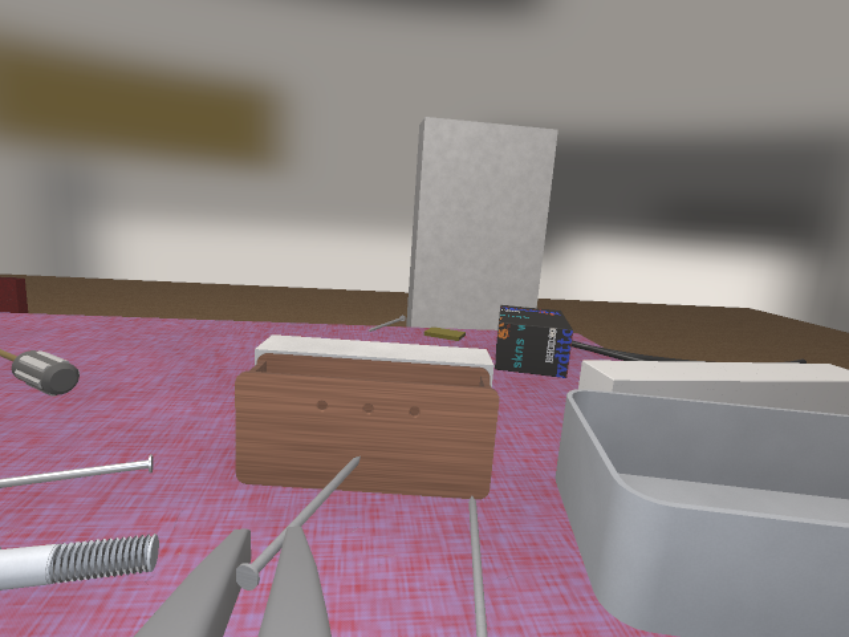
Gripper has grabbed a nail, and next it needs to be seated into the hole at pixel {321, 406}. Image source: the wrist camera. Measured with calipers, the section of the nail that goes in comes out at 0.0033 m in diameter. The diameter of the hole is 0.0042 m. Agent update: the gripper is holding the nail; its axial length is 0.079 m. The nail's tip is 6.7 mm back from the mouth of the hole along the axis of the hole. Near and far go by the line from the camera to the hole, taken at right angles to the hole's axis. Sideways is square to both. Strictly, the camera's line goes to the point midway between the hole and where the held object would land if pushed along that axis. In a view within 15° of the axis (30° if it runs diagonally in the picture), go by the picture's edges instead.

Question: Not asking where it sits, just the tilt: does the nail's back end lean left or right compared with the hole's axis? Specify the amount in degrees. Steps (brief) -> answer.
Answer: Leading end at (360, 456)
50 mm back along its center line: (300, 519)
If it were straight, that would be at (340, 533)
The difference has a component of 42.2 px left
At about 3.0 px/mm, that's 42.2 / 3.0 = 14.1 mm
Its back end leans asin(14.1 / 50) = 16° that way, so its leading end points right
So: 16 deg left

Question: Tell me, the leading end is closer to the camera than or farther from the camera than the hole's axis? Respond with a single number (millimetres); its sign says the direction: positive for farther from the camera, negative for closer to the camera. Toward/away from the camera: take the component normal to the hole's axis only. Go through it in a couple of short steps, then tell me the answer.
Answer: Leading end at (360, 456), hole at (321, 406)
Gap along the axis ≈ 6.7 mm
Pushed straight in, it lands at (361, 449)
Its miss has a component of 27.5 px farther from the camera
Scale that way ≈ 2.07 px/mm
Offset = 27.5 / 2.07 = 13.3 mm
So: 13.3
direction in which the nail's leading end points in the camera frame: [0.28, -0.12, 0.95]
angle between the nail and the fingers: 23 deg
